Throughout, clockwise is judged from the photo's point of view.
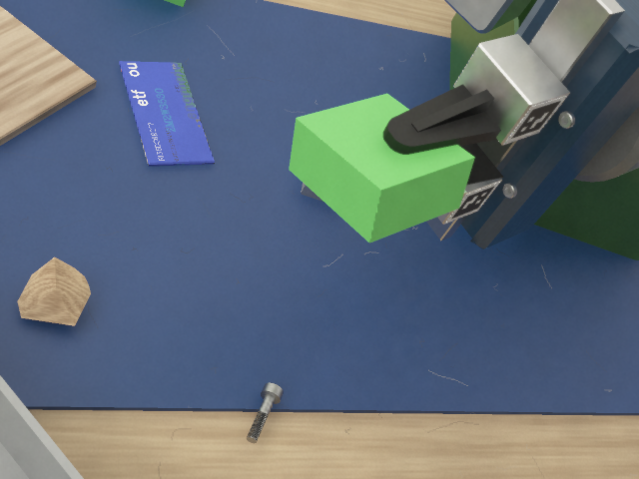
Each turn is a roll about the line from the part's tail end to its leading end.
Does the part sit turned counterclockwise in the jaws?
yes
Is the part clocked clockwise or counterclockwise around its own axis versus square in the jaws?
counterclockwise
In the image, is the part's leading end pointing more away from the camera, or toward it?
toward
